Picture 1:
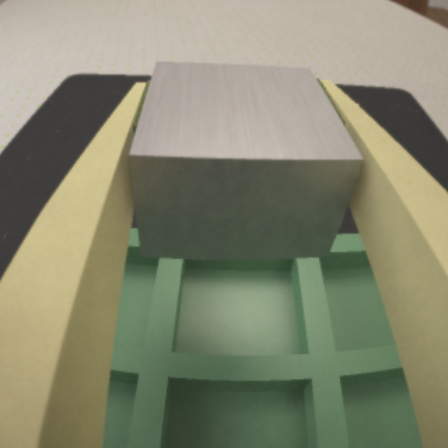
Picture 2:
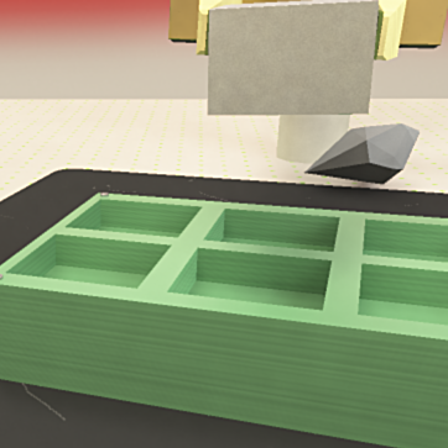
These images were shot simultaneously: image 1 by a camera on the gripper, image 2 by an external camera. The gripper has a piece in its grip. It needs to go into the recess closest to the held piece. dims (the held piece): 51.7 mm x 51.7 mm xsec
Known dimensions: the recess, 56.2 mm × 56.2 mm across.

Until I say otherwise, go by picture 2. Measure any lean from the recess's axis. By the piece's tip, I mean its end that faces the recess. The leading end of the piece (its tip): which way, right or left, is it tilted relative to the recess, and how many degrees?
Right, 2°
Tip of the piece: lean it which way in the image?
Left
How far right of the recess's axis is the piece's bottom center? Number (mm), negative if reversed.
8
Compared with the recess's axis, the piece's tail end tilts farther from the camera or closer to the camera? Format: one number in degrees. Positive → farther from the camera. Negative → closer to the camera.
0
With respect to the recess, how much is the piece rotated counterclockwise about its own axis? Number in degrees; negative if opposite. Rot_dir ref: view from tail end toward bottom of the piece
4
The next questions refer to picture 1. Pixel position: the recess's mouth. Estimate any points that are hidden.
x=240, y=299
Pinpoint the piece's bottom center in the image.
x=231, y=196
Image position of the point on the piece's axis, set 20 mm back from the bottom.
x=236, y=145
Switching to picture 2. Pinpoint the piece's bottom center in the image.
x=288, y=104
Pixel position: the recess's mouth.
x=253, y=275
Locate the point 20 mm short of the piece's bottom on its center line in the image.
x=291, y=46
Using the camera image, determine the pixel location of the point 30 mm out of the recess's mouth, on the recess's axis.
x=258, y=202
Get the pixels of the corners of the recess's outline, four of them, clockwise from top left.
x=197, y=247, x=332, y=260, x=322, y=310, x=166, y=292
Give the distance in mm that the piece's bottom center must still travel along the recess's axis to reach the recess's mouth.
67 mm
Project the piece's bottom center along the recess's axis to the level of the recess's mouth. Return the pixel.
x=273, y=275
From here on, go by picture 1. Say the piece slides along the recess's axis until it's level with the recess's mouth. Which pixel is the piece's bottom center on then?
x=224, y=303
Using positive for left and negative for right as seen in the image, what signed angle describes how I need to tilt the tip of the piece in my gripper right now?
-2°
